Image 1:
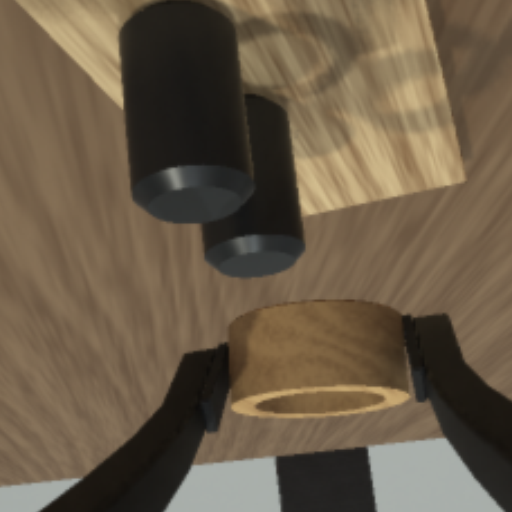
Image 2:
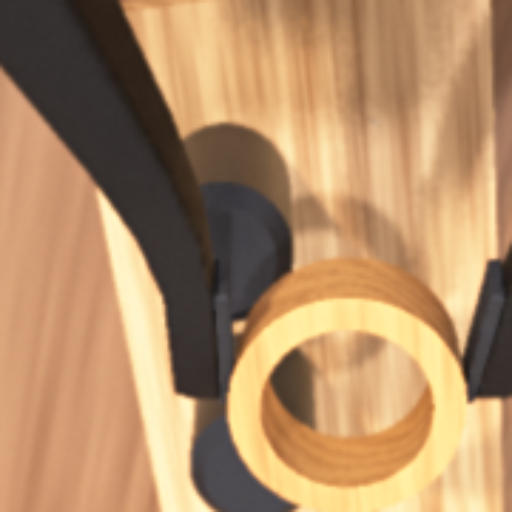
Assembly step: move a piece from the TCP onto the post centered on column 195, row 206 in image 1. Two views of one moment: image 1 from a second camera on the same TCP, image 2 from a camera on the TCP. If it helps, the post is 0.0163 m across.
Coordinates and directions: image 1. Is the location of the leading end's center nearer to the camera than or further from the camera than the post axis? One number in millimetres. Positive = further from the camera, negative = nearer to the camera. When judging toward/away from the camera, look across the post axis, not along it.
+2.5
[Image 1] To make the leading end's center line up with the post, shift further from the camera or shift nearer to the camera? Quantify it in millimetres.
2.5 mm nearer
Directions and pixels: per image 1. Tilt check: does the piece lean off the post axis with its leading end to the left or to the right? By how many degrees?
4 deg right
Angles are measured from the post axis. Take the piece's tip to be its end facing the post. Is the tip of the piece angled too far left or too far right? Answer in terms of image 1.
Too far right
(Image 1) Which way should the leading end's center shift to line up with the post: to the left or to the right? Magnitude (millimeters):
13.8 mm left
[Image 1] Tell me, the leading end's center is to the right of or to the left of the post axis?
Right
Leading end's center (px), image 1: (315, 323)
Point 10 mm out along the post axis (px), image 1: (202, 277)
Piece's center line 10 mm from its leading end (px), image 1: (320, 398)
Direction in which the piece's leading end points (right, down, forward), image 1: [-0.06, -0.97, 0.24]
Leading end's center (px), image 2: (348, 364)
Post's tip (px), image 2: (221, 261)
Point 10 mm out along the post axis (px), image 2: (219, 295)
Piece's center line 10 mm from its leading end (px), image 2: (346, 408)
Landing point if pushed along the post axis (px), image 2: (340, 299)
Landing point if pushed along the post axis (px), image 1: (299, 202)
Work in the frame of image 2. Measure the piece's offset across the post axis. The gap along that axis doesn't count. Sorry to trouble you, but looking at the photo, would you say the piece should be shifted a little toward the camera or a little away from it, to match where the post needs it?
toward
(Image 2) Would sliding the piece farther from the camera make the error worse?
Yes
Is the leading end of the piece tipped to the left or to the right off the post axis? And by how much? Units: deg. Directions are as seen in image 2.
4 deg right
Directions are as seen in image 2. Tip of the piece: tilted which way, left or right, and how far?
4° to the right
